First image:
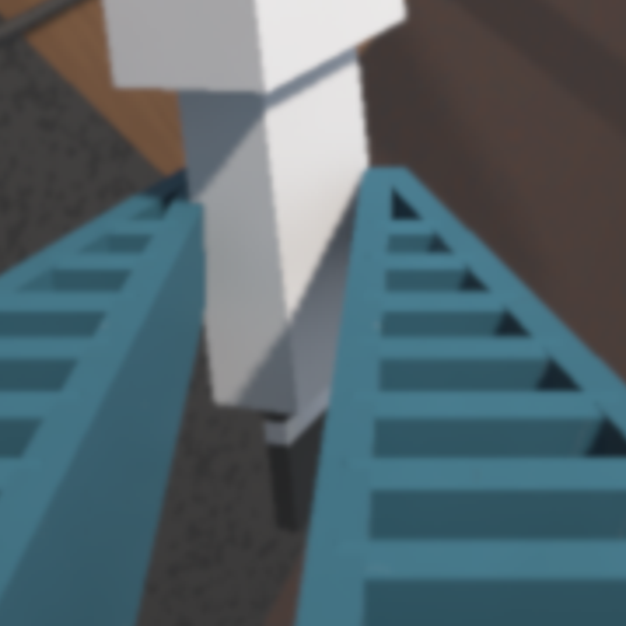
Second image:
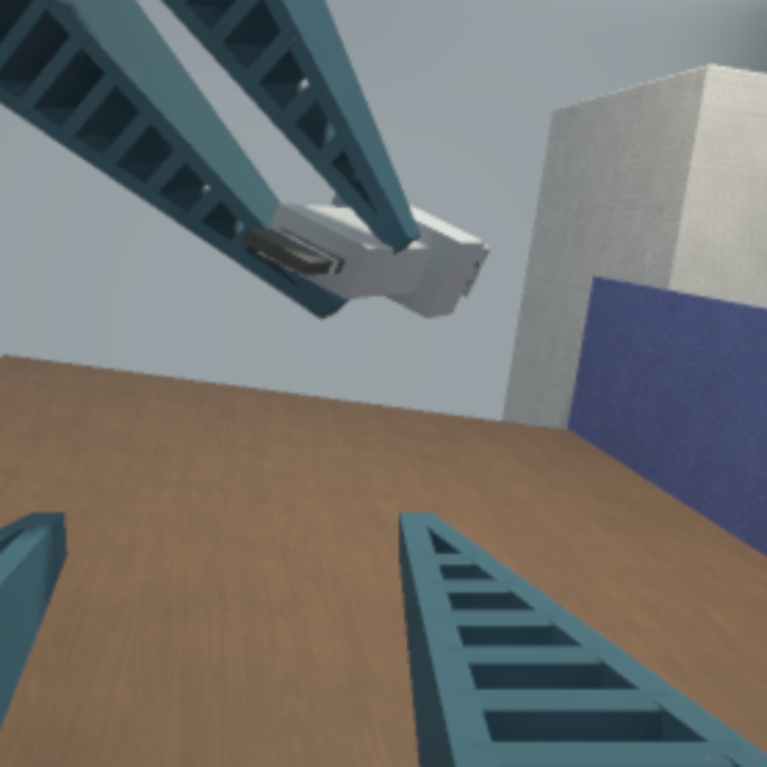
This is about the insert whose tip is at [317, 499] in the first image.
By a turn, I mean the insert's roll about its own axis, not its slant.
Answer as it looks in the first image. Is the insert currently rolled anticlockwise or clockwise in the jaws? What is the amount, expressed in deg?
clockwise, 25 deg
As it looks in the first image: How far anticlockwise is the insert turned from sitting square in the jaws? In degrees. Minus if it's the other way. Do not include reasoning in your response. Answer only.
-25
